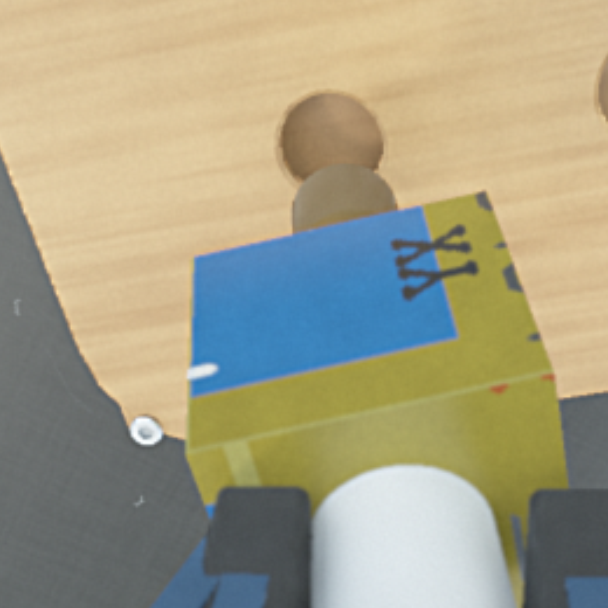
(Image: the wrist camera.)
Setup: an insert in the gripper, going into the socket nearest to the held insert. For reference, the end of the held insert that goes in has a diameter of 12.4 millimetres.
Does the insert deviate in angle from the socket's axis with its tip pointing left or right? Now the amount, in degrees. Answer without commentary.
Left, 8.4 deg
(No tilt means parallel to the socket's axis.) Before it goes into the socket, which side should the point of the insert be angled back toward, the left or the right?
It should be angled back toward the right.
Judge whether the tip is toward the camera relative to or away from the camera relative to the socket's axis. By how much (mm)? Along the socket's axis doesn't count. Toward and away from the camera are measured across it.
Away, 3.0 mm
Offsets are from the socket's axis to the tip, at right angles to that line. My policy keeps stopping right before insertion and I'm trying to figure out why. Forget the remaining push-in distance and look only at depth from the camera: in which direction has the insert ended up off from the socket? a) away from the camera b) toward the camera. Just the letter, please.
a
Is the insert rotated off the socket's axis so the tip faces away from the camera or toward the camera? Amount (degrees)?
Toward, 1.4 deg
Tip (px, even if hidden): (344, 213)
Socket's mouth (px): (331, 148)
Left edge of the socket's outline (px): (279, 136)
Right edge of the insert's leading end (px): (393, 220)
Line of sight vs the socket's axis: 20.1 deg
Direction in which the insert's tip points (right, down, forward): [-0.12, -0.66, 0.74]
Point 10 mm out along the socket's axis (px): (325, 178)
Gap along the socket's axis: 11.4 mm
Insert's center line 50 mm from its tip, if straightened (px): (306, 447)
